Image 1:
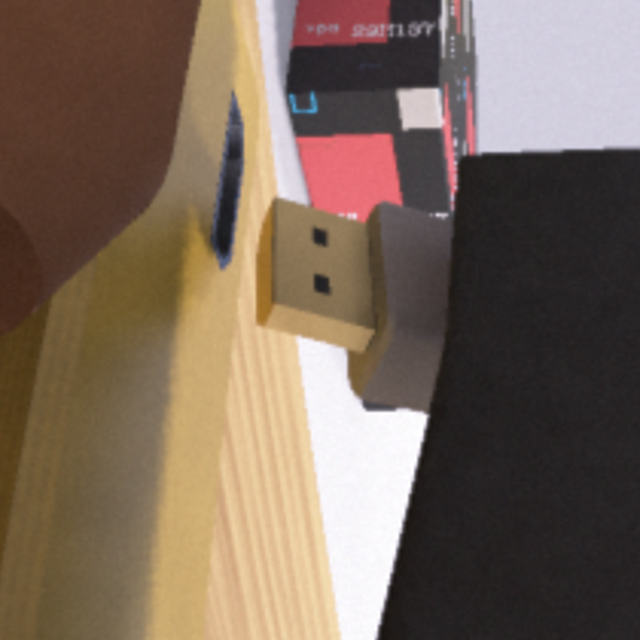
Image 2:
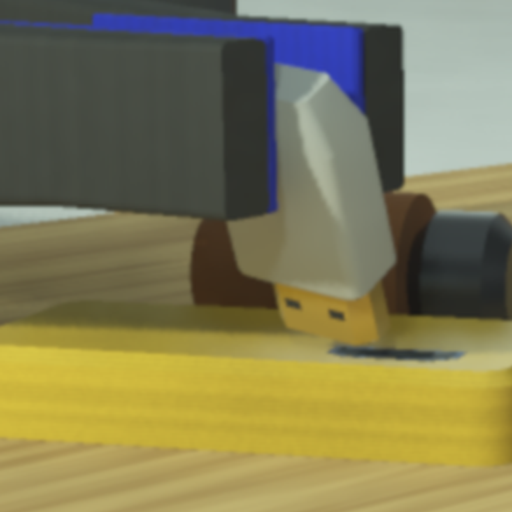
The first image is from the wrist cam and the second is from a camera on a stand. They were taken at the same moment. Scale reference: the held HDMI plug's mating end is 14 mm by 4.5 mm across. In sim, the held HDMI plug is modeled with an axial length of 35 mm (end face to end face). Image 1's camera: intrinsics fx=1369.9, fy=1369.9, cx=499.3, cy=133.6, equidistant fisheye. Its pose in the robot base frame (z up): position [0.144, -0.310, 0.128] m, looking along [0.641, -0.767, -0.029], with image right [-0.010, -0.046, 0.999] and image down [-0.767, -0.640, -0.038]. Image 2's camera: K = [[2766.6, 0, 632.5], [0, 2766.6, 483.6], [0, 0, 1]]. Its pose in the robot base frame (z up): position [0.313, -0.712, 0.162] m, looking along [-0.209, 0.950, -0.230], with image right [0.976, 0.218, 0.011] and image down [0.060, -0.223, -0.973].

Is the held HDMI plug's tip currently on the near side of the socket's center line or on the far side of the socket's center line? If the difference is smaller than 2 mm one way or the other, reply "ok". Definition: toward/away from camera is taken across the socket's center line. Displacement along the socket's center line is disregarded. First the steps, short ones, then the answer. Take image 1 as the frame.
Image 1: tip at (263, 266), socket at (229, 185)
Image 2: tip at (331, 326), socket at (394, 354)
Let g be the gap along the axis, d the offset away from image 1's camera, and s the offset downward in image 1
s ≈ 6.9 mm
In image 1 it looks 2.6 mm out along the axis: 0.97 g + 0.22 d - 0.01 s = 2.6
In image 2 it looks 3.3 mm out along the axis: 0.98 g - 0.17 d - 0.06 s = 3.3
Solving: g = 3.3 mm, d = -2.6 mm
=> Near side

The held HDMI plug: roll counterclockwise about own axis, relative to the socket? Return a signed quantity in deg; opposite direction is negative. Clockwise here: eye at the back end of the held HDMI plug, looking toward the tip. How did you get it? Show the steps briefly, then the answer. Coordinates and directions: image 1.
Across its tip, its midline runs from (255, 285) to (272, 246)
Matched to the socket, that would run from (255, 279) to (272, 252)
So it's rolled about 17° clockwise
=> -17

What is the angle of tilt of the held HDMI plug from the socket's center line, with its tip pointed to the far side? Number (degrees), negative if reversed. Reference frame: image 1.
-23
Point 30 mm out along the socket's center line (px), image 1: (581, 173)
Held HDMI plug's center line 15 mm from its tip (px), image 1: (428, 311)
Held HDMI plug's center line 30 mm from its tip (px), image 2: (283, 117)
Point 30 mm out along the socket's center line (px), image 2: (391, 101)
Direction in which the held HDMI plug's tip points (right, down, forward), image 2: [0.11, 0.74, 0.66]
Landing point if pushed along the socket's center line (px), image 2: (332, 354)
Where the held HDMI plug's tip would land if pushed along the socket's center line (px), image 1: (225, 267)

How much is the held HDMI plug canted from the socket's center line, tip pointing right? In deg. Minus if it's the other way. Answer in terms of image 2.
9

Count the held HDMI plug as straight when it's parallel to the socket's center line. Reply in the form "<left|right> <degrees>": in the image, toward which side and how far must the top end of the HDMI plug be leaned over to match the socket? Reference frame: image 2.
right 9
